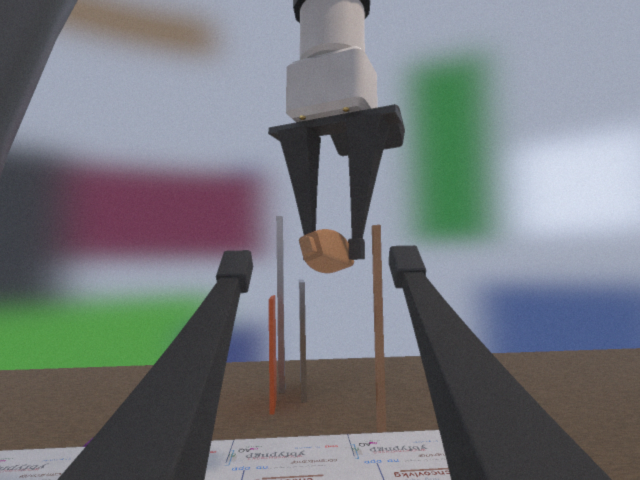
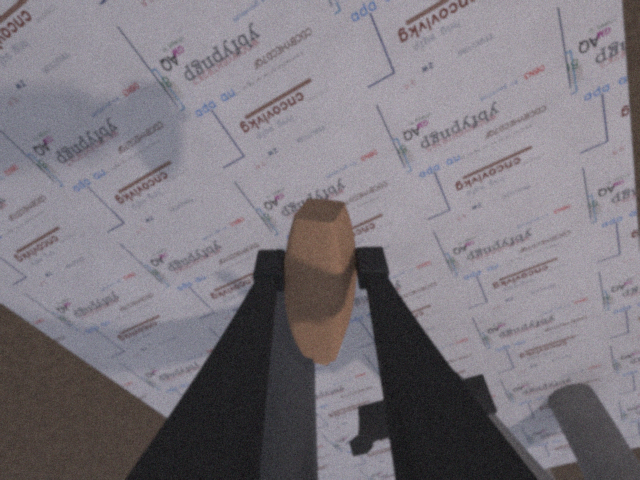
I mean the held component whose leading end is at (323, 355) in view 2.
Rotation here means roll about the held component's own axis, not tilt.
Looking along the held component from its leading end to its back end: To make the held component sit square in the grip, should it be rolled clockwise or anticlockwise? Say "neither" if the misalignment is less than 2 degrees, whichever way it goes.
Clockwise
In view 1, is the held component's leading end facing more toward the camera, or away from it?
Toward
